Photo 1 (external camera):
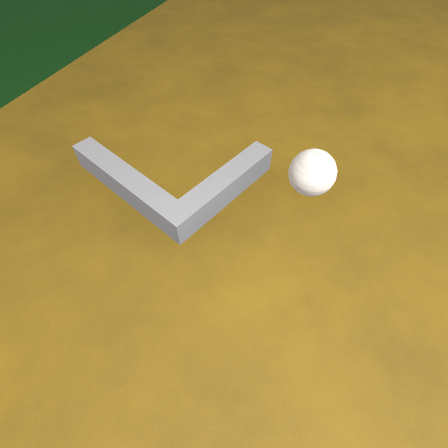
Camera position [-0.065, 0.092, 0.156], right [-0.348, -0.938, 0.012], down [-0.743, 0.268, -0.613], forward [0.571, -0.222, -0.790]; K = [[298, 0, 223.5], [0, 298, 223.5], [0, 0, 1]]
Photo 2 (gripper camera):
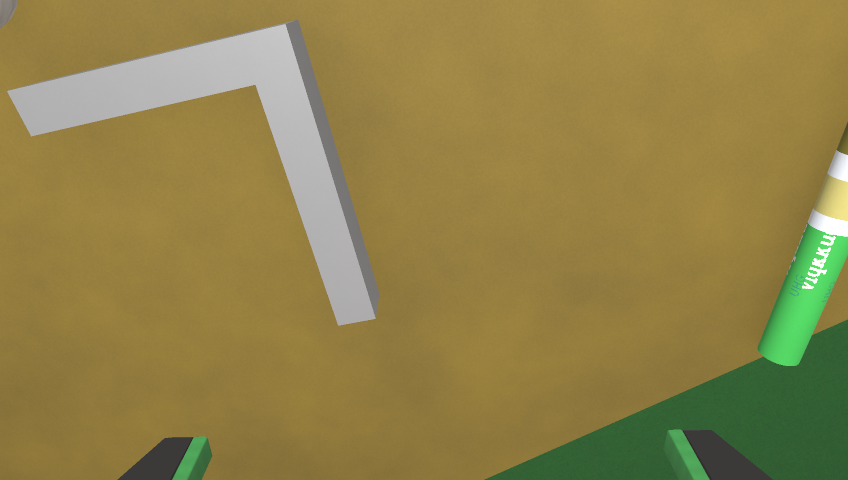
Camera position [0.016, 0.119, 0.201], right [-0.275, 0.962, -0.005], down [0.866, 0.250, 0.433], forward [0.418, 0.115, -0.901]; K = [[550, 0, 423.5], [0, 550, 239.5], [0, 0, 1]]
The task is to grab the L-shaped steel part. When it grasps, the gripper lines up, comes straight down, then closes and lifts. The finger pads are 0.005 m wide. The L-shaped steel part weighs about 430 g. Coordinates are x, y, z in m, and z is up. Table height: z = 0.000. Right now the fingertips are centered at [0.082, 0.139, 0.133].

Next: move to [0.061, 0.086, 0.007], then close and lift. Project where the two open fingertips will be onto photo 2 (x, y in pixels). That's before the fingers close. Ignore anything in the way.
[190, 87] and [408, 82]

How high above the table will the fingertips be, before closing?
0.007 m

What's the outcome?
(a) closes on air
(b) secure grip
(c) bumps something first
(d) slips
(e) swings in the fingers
c

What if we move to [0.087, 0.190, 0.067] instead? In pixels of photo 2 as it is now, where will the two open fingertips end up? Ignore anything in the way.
[468, 316] and [729, 311]

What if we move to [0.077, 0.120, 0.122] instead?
[126, 350] and [554, 343]

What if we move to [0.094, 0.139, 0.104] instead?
[251, 379] and [589, 374]
